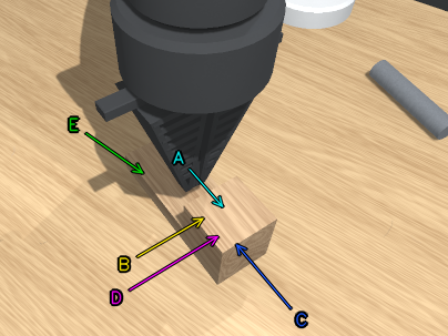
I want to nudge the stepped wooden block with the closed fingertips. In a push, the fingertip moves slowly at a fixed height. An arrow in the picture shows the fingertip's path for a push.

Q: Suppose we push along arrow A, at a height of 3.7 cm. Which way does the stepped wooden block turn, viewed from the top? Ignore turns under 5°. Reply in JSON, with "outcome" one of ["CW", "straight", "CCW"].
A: {"outcome": "straight"}
